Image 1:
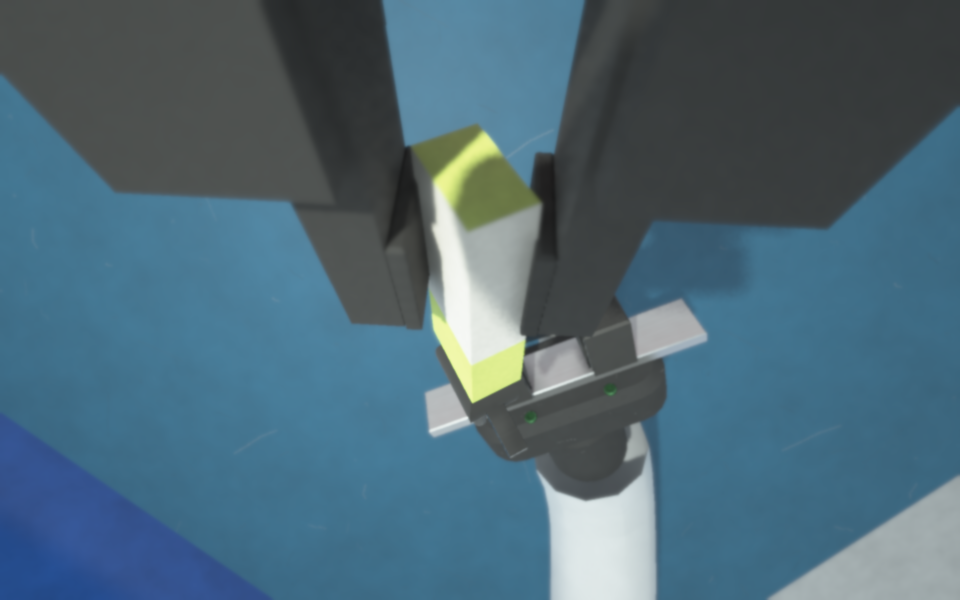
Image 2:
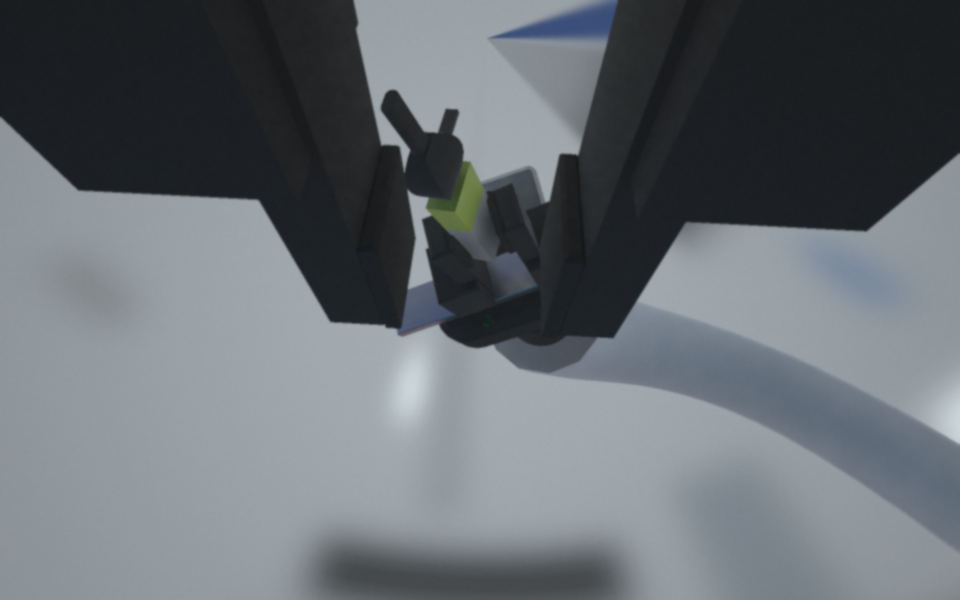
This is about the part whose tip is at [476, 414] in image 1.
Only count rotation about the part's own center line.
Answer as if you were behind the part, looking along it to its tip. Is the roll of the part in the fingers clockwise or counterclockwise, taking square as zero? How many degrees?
Counterclockwise, 30.5°
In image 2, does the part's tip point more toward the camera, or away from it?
Toward
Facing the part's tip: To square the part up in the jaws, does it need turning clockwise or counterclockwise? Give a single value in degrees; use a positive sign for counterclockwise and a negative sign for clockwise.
30.5
